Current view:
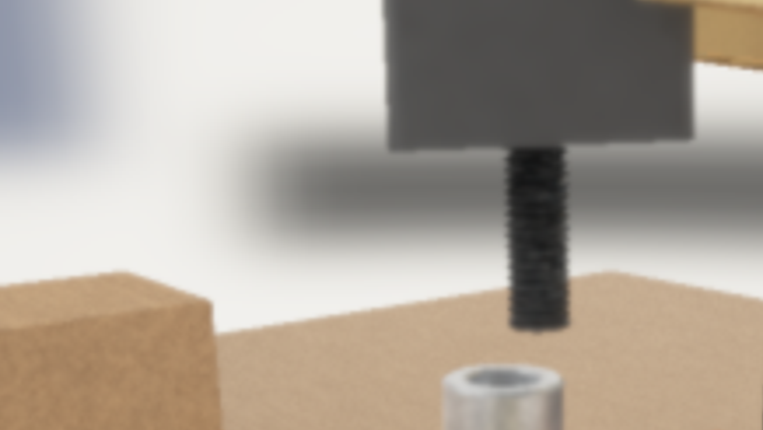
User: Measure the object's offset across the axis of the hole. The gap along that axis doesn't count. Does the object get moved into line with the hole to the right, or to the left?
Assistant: left

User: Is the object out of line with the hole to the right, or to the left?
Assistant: right

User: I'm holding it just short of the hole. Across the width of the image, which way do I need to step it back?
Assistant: To the left.

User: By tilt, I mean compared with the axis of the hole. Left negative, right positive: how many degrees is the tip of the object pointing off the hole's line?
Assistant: 2°
